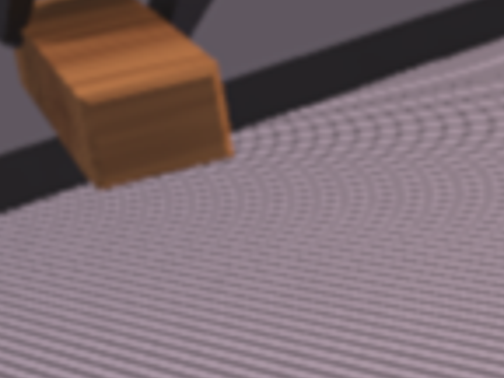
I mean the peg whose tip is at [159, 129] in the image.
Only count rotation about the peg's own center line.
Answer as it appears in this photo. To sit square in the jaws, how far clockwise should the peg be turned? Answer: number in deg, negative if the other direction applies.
+27

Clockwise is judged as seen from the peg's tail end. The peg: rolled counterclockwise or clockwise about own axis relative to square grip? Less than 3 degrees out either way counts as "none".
Clockwise

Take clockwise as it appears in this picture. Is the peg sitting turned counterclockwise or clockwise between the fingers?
Counterclockwise

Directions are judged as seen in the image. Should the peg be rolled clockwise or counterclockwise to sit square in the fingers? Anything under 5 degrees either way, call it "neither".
Clockwise
